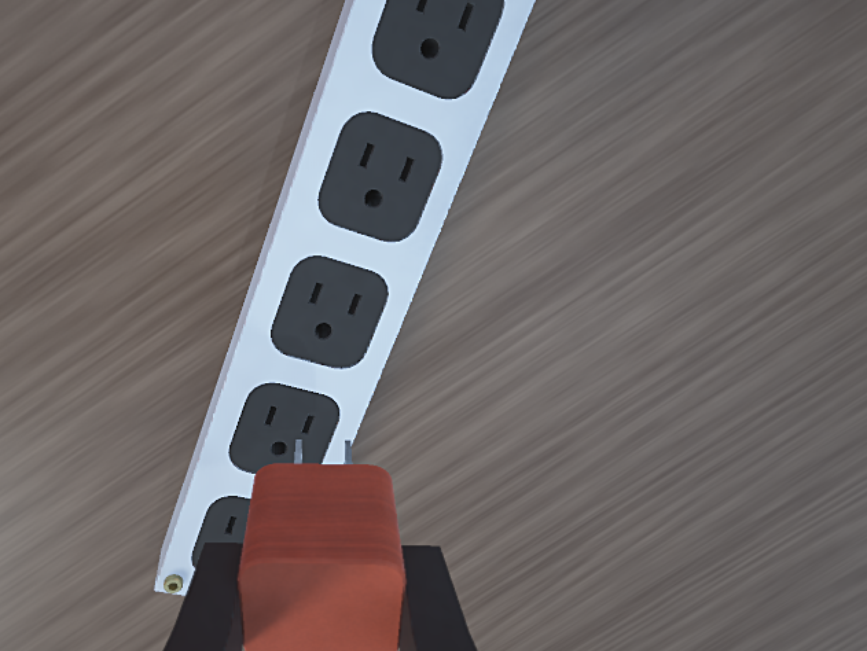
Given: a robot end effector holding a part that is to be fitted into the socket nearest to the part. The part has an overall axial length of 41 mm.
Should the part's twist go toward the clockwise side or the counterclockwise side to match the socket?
clockwise
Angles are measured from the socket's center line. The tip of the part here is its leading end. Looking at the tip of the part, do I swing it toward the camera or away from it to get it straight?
Away
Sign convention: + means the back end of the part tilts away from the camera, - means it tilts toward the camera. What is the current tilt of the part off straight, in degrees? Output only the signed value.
+6
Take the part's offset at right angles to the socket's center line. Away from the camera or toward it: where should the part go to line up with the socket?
Away from it
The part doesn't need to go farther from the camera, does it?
Yes, it does.
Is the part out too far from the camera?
No
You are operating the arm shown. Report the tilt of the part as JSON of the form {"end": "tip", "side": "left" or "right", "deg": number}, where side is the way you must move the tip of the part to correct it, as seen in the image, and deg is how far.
{"end": "tip", "side": "left", "deg": 9}
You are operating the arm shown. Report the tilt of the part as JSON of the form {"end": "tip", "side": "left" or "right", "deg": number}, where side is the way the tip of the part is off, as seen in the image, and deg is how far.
{"end": "tip", "side": "right", "deg": 9}
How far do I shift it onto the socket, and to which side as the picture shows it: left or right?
10 mm to the left
